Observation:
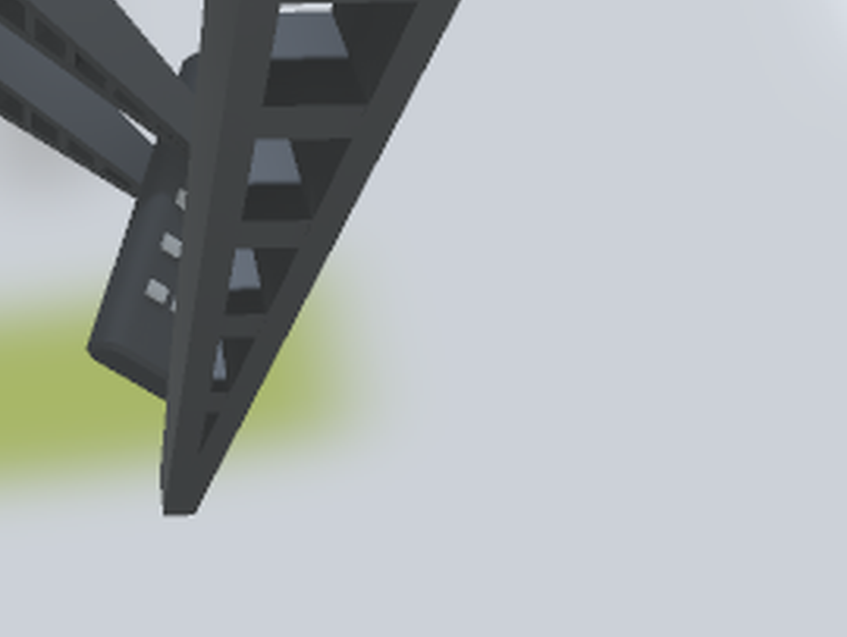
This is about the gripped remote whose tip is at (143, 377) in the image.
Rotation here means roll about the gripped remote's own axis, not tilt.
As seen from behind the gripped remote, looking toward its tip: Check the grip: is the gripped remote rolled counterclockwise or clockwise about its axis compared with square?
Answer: counterclockwise
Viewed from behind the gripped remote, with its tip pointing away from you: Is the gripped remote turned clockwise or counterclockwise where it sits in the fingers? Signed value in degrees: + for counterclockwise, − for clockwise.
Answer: 32
